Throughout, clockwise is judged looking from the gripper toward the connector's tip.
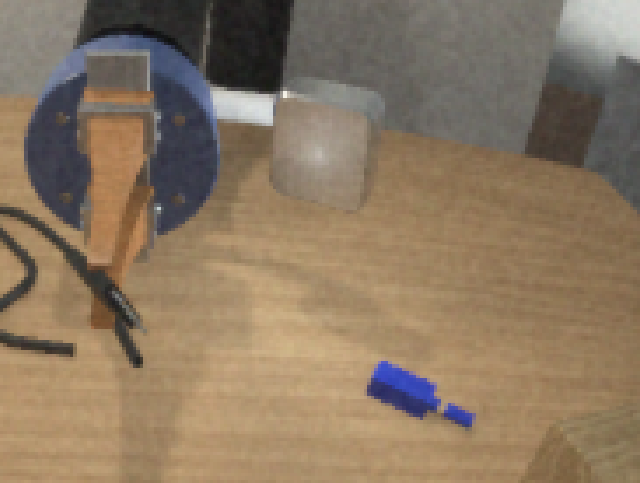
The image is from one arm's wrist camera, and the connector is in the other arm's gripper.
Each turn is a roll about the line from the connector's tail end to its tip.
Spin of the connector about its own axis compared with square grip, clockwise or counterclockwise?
Clockwise
